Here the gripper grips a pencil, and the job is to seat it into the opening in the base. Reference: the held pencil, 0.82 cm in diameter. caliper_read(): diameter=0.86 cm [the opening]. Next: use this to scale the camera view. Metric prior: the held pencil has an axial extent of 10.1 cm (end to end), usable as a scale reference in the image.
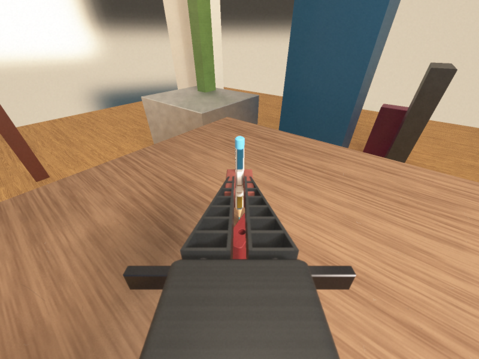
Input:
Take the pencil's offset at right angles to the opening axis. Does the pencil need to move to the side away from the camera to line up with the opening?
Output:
No
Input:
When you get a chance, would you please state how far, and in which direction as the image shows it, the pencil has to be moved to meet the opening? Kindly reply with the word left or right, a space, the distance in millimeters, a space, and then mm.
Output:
right 3.3 mm
